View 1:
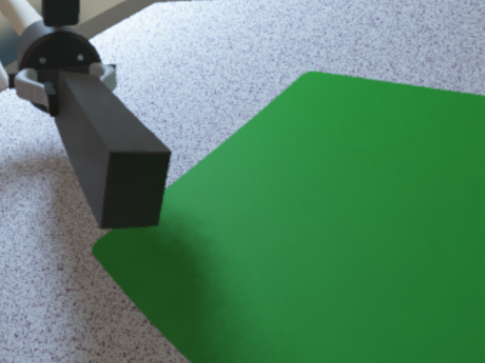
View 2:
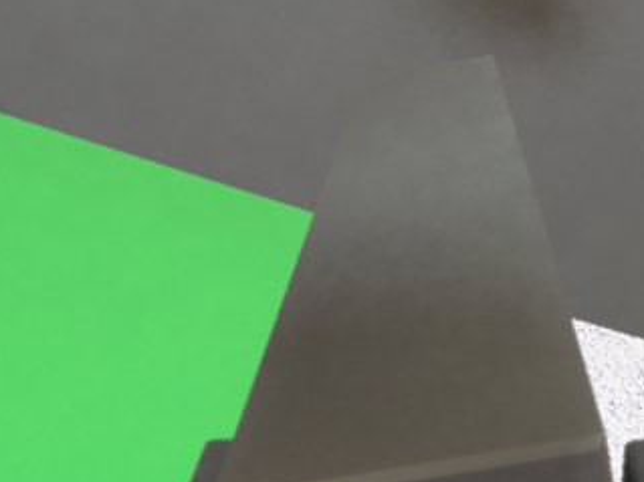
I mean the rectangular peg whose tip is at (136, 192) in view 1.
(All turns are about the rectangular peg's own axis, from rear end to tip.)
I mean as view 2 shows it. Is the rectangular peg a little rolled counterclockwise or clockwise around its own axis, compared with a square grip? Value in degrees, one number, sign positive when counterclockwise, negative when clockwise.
11

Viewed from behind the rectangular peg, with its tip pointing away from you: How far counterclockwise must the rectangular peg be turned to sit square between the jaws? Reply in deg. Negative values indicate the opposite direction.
-11

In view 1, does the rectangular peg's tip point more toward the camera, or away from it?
toward

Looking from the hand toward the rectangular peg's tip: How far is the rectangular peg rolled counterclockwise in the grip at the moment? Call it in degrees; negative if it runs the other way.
11

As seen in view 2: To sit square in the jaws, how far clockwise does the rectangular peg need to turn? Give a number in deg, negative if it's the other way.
11
